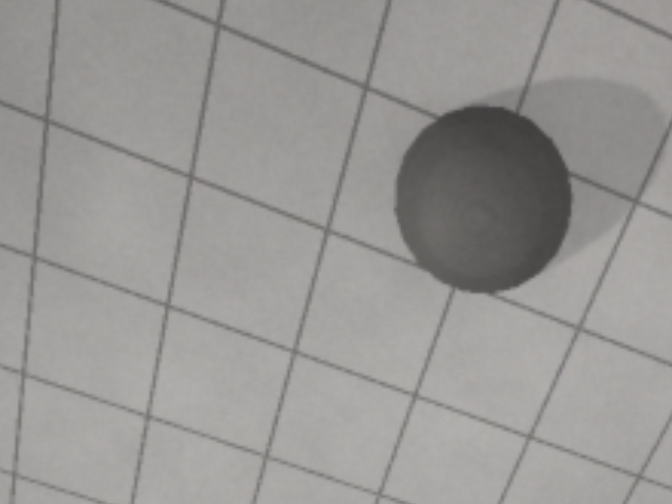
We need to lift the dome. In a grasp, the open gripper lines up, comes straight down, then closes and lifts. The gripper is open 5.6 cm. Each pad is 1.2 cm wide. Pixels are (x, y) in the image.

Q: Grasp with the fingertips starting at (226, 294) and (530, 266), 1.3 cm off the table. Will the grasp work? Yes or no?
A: No
